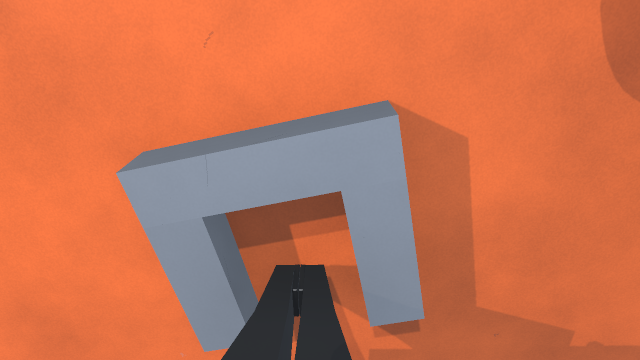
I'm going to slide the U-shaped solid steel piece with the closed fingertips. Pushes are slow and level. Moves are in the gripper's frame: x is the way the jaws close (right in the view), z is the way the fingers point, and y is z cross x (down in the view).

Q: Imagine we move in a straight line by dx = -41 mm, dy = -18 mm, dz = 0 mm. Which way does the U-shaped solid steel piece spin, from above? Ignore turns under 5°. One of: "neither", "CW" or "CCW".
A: CW
